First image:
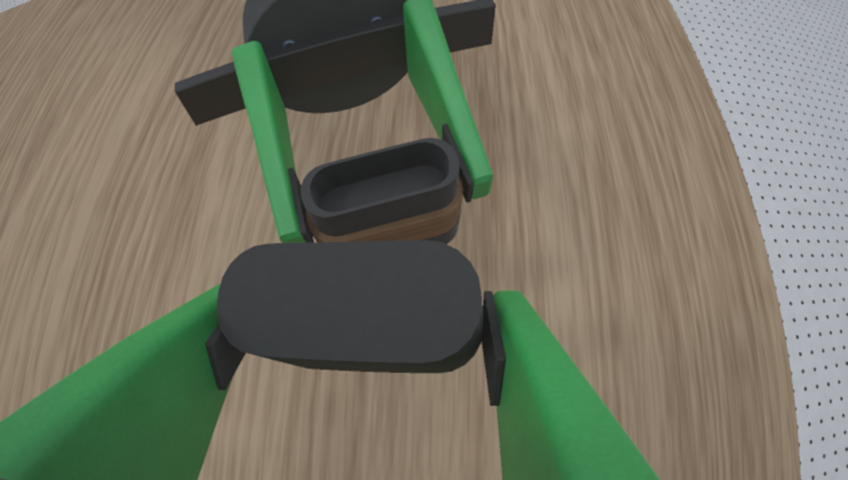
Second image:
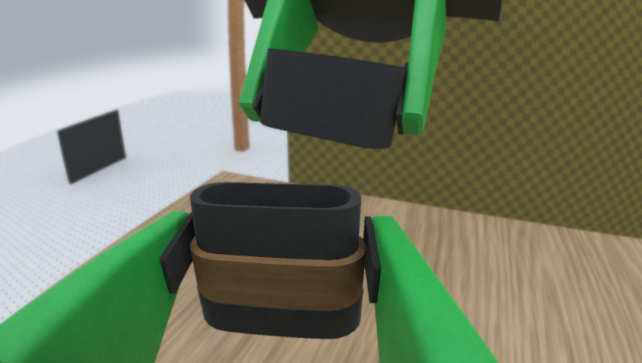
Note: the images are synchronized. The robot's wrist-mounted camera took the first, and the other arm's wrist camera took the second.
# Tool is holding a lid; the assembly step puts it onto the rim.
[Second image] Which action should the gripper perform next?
Swing the lid's back end 7.1° to the left, pivoting on its leading end. Twist it 17.6° anticlockwise, as seen from its back end. Shift the lid 15.3 mm to the left and 40.4 mm toward the viewer. Then push it straight on.
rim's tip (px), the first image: (379, 175)
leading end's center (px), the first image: (374, 326)
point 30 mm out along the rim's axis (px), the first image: (367, 109)
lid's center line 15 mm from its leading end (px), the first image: (357, 313)
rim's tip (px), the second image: (273, 194)
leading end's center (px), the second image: (324, 132)
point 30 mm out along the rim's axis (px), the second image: (270, 76)
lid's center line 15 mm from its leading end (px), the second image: (329, 91)
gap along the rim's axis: 7.6 mm
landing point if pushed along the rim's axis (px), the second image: (323, 152)
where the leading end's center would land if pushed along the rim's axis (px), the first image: (377, 332)
